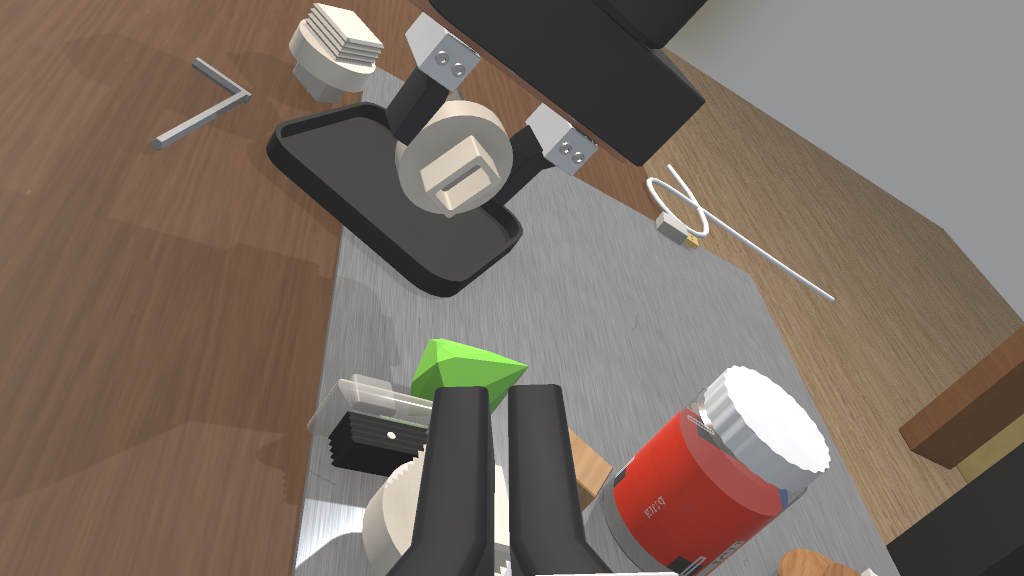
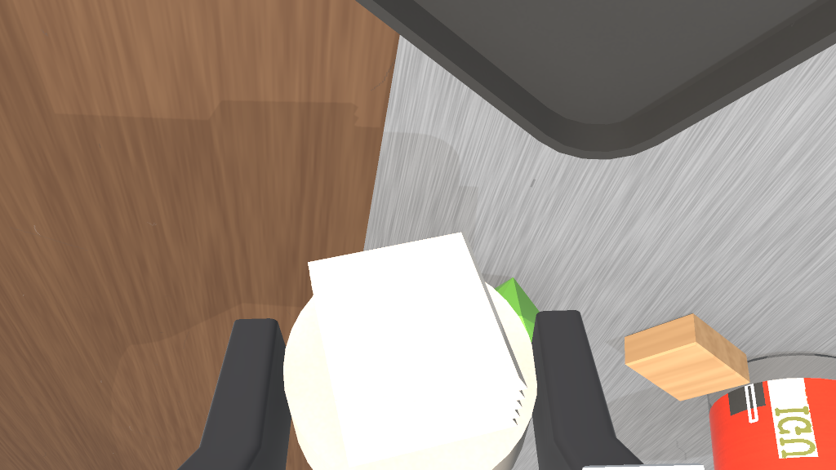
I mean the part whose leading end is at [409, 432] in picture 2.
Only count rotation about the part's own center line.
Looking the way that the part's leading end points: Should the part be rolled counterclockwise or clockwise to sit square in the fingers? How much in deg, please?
14.2 degrees clockwise
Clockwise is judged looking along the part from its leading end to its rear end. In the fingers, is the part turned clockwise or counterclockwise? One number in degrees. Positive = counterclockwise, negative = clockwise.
-14.2
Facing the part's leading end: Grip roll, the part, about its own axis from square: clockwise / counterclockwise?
clockwise
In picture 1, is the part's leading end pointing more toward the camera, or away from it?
toward
